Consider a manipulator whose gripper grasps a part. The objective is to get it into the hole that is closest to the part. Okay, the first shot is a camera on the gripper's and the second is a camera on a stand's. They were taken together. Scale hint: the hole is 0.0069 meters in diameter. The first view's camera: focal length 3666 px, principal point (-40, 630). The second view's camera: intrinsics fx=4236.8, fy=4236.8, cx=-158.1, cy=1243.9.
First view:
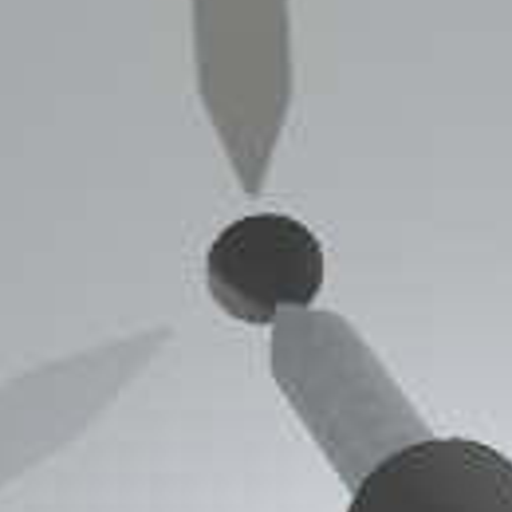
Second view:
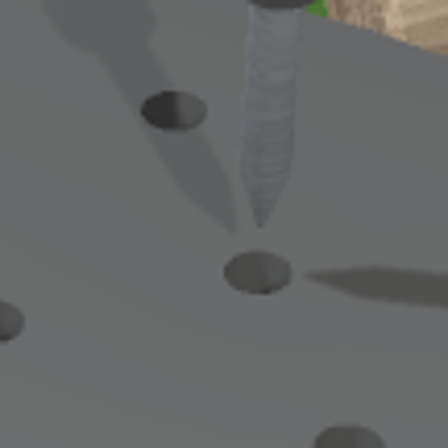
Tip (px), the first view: (282, 308)
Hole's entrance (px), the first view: (264, 269)
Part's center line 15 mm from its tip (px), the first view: (347, 401)
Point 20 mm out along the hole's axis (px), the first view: (292, 404)
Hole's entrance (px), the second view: (258, 272)
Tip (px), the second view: (260, 225)
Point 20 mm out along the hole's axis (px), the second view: (269, 104)
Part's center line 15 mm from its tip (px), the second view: (269, 114)
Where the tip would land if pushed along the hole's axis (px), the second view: (257, 276)
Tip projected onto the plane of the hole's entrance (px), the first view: (273, 269)
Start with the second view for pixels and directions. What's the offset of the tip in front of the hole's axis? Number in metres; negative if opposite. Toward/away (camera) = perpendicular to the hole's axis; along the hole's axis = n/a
0.0005
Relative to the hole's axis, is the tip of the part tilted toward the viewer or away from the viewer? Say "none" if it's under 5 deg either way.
Away
